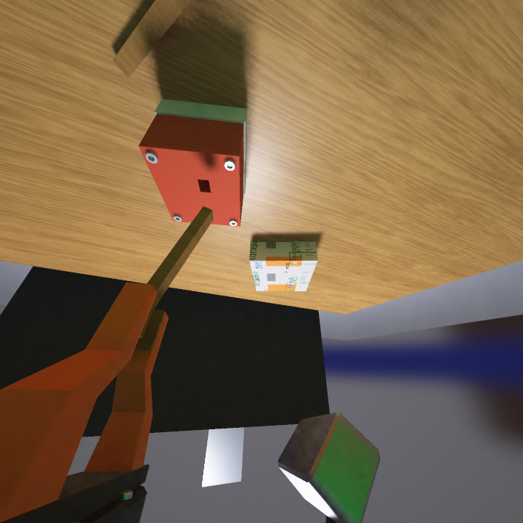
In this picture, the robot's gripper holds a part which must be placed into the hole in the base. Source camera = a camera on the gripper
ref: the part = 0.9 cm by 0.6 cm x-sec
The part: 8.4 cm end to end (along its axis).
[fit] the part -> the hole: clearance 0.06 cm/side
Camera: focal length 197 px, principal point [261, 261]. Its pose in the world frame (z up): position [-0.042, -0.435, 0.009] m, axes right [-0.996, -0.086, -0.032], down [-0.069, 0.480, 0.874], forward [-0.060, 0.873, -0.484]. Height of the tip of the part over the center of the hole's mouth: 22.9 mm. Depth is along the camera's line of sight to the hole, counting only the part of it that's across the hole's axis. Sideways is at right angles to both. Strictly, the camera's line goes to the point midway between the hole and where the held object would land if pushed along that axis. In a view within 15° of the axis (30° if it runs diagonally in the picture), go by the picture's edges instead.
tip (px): [208, 212]
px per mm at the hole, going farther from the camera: 1.1
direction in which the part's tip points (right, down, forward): [0.37, -0.81, 0.45]
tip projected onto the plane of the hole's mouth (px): [214, 187]

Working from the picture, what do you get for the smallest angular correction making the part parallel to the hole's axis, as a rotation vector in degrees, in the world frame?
[2, -20, 0]

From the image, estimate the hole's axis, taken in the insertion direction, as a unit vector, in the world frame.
[0.00, 0.00, -1.00]

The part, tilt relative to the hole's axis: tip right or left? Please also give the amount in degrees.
18° right

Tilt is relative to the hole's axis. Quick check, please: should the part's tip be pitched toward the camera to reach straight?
No

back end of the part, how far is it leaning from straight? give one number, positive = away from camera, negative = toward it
+8°

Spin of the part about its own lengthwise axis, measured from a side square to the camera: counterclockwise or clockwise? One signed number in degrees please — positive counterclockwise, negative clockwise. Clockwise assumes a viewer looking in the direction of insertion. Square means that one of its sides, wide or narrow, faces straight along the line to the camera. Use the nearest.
25

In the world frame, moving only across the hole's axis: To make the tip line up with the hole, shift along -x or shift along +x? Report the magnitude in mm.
6.5 mm +x
